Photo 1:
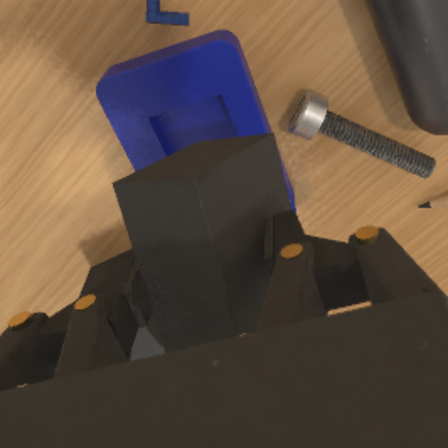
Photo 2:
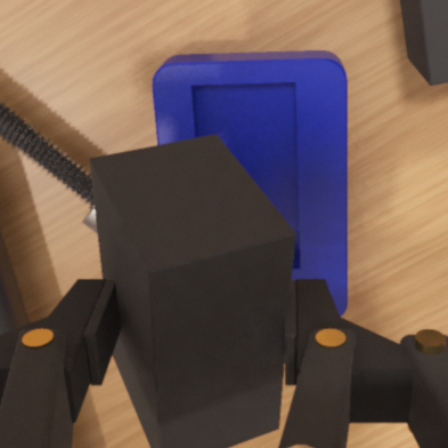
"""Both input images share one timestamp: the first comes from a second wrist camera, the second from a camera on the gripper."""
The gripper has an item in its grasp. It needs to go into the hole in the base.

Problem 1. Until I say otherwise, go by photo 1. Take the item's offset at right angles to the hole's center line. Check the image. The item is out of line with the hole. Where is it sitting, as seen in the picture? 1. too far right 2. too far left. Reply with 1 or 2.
1
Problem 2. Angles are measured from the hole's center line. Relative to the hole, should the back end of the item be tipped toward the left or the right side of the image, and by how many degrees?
Toward the right side, 31 degrees
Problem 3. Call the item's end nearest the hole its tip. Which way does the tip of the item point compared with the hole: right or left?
Right
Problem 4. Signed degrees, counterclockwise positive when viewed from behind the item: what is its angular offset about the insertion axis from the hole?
-2
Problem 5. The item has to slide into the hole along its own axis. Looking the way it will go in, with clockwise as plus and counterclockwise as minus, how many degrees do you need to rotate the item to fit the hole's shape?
-2°
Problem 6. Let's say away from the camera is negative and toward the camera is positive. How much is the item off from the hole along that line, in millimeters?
+6.8 mm
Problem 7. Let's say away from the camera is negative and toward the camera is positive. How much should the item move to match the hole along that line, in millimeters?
-6.8 mm
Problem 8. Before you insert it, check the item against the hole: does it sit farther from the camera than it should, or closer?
Closer
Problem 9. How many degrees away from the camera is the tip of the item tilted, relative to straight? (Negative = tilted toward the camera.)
4°
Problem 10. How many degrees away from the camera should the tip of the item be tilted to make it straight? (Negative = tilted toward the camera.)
-4°
